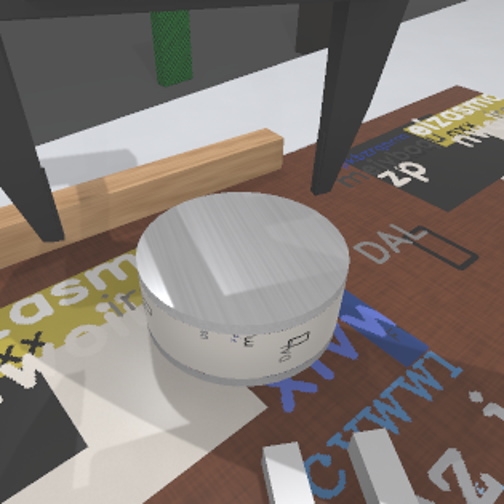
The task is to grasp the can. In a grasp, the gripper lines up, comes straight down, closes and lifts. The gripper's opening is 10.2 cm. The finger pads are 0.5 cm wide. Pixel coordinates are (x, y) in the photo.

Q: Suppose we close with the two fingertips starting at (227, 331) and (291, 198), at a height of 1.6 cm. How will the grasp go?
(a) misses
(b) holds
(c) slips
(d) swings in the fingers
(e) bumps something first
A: e
